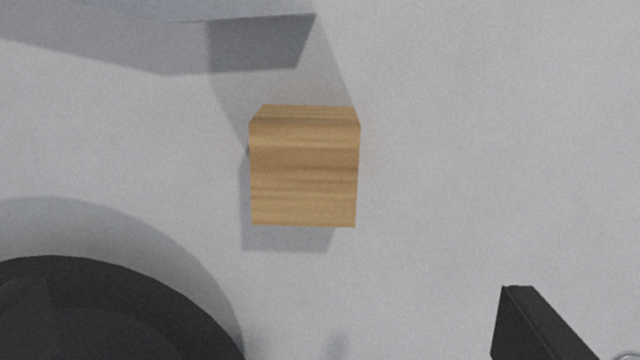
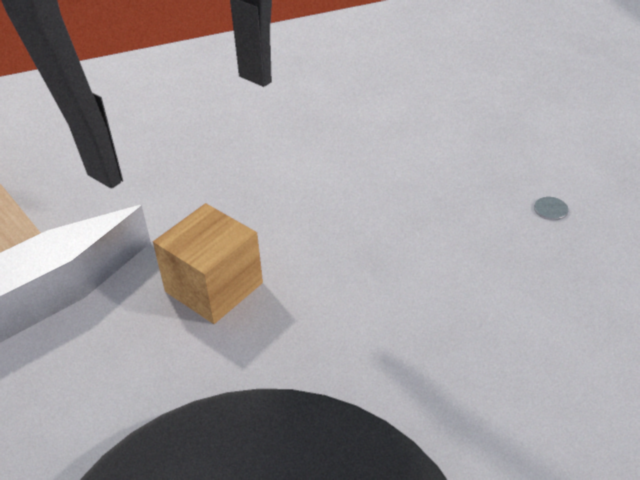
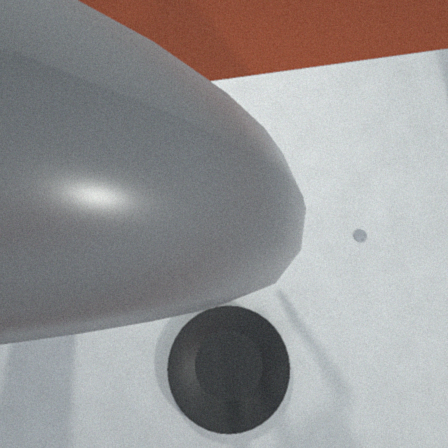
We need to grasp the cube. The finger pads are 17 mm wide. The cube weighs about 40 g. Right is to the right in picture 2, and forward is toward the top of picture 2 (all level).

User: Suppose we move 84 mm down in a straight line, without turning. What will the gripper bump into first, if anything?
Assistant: Nothing
